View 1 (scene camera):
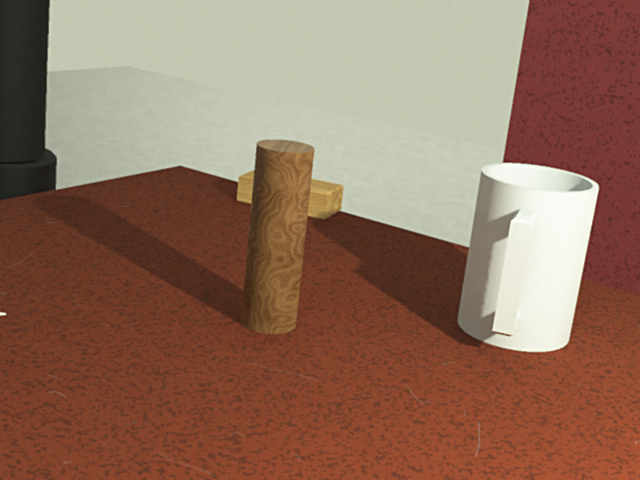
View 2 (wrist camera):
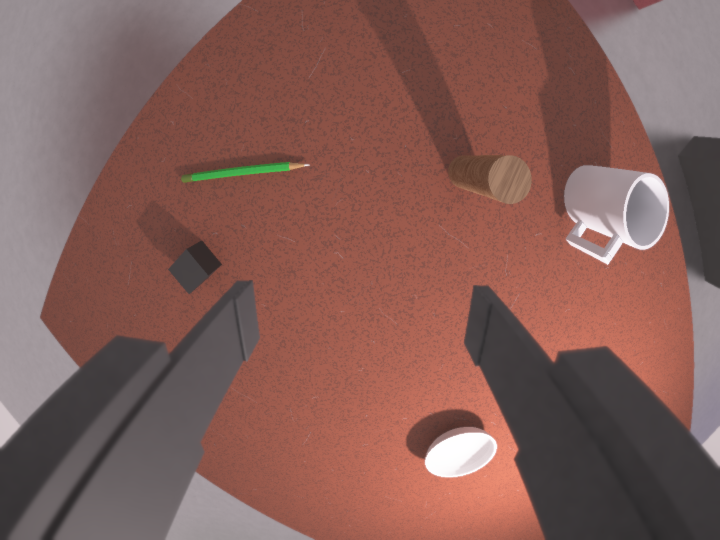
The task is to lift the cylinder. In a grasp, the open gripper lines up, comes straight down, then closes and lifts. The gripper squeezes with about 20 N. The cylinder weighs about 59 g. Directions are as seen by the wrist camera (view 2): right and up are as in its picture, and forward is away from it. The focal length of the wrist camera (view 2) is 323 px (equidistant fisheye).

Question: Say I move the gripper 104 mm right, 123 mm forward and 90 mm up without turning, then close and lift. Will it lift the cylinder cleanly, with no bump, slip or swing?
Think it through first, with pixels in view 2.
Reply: Open fingertips: (450, 169) and (533, 178)
Their height above the table: 77 mm
Way in: clear.
The fingers overlap it by 34 mm from their tips.
Width at the pads: 33 mm
Once gripped, the pads press on it head-on.
Weight: about 59 g
Center of mass: (483, 175), 3 mm horizontally from the middle of where it's gripped
The pads can hold that.
Answer: Yes
